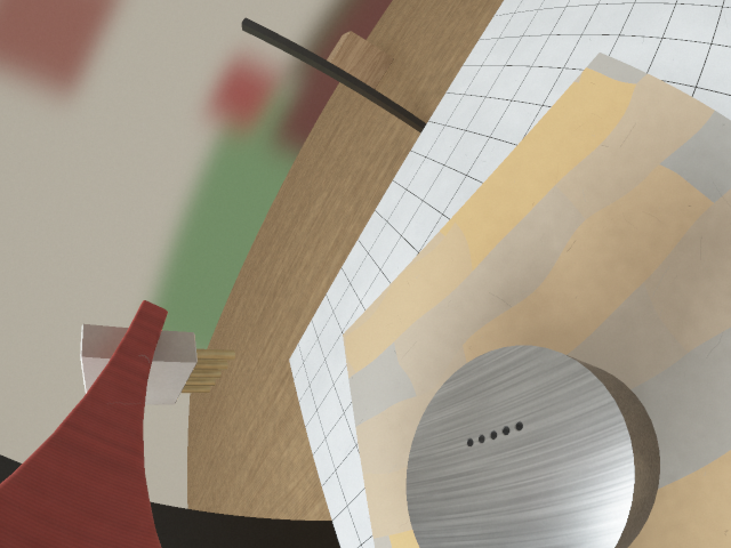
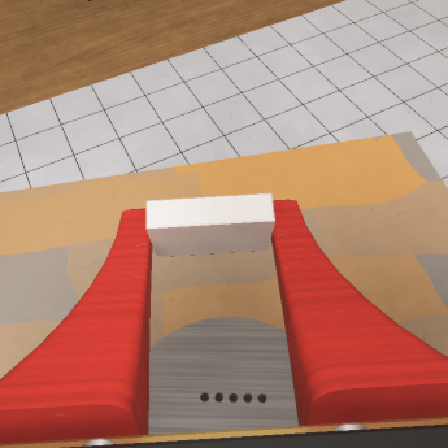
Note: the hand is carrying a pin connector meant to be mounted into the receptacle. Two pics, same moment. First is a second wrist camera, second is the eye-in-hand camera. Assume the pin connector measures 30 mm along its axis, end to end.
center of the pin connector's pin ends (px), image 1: (219, 373)
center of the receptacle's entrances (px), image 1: (493, 435)
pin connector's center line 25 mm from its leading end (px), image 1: (106, 370)
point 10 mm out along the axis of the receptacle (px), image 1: (473, 433)
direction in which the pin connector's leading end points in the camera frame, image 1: [0.76, 0.11, 0.64]
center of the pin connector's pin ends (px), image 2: (212, 250)
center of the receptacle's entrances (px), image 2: (233, 397)
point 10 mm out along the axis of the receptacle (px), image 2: (233, 387)
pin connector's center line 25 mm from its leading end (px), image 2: (210, 217)
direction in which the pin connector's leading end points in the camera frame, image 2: [0.04, 0.53, 0.85]
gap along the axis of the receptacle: 85 mm
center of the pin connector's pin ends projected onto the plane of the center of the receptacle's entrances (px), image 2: (217, 378)
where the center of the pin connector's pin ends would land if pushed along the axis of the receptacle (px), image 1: (477, 421)
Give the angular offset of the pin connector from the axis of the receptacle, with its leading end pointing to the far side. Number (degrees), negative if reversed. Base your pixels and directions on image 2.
15.8
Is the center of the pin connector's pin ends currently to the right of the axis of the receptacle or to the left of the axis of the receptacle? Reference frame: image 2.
left
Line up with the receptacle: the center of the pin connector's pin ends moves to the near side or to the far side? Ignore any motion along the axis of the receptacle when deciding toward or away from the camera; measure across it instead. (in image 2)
near side
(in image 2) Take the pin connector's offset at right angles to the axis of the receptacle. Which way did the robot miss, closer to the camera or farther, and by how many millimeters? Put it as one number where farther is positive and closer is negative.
+6 mm
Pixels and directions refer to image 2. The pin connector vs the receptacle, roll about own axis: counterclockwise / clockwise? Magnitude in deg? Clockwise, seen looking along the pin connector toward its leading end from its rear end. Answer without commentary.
counterclockwise, 4.0°
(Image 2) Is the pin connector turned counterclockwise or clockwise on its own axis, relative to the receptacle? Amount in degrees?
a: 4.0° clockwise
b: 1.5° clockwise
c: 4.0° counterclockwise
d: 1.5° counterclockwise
c
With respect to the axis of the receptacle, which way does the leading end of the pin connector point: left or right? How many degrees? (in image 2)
left, 0.3°
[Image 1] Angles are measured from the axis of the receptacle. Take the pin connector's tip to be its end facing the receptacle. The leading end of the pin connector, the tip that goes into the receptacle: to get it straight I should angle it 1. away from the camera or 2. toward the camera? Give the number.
2
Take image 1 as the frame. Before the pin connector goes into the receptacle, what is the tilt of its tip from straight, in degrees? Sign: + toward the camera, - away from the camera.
-5.9°
